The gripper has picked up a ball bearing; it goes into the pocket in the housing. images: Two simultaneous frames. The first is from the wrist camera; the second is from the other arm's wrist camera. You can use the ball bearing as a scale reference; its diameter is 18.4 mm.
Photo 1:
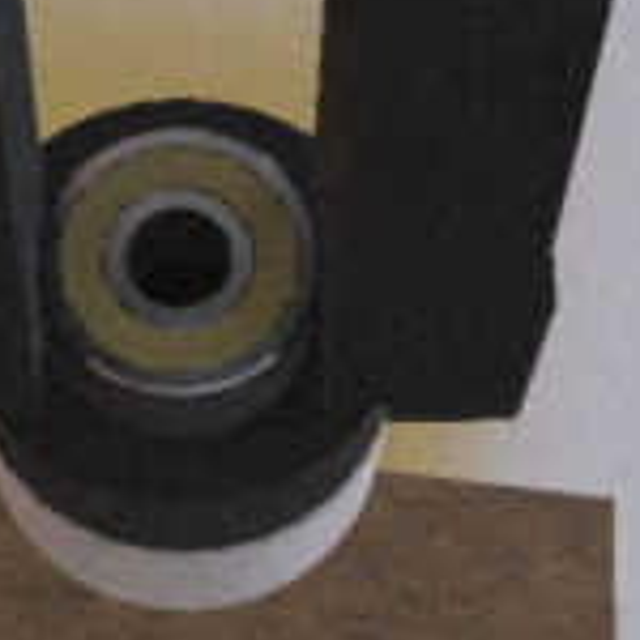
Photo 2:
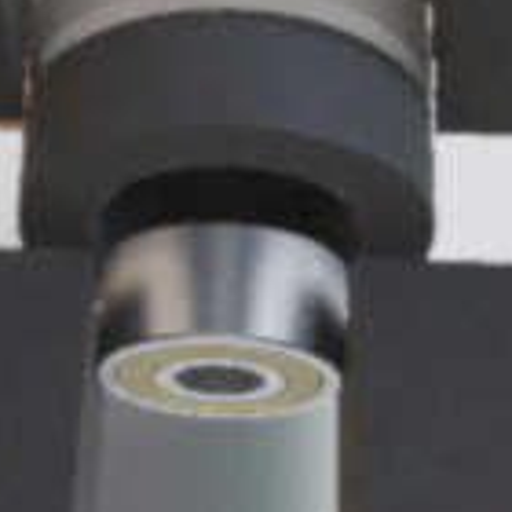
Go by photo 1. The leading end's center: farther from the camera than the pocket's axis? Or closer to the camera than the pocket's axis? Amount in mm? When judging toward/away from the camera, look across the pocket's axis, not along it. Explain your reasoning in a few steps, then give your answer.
Photo 1: leading end at [182, 308], pocket at [182, 294]
Photo 2: leading end at [224, 274], pocket at [226, 236]
Let g be the gap along the axis, d the offset away from photo 1's camera, and s the offset to the right in photo 1
s ≈ 0.0 mm
In photo 1 it looks -0.9 mm out along the axis: 0.46 g + 0.89 d = -0.9
In photo 2 it looks 2.8 mm out along the axis: 0.88 g - 0.48 d = 2.8
Solving: g = 2.1 mm, d = -2.1 mm
Final answer: Closer, 2.1 mm

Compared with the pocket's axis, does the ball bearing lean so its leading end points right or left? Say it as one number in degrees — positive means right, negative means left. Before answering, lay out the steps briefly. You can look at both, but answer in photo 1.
Leading end at [182, 308]
10 mm back along its center line: [178, 247]
If it were straight, that would be at [180, 235]
The difference has a component of 2.7 px left
At about 15.71 px/mm, that's 2.7 / 15.71 = 0.2 mm
Its back end leans asin(0.2 / 10) = 1° that way, so its leading end points right
Final answer: 1

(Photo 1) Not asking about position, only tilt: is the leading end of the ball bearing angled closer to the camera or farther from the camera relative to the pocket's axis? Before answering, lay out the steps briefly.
If it were straight, the ball bearing would be seen about 27° from end-on
It's seen about 22° from end-on
Its back end leans 27 - 22 = 5° closer to the camera, so its leading end points farther from the camera
Final answer: Farther
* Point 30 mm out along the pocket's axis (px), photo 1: [177, 41]
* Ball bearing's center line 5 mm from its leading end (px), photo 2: [221, 336]
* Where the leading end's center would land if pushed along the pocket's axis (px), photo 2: [225, 249]
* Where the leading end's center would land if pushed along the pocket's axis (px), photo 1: [182, 322]
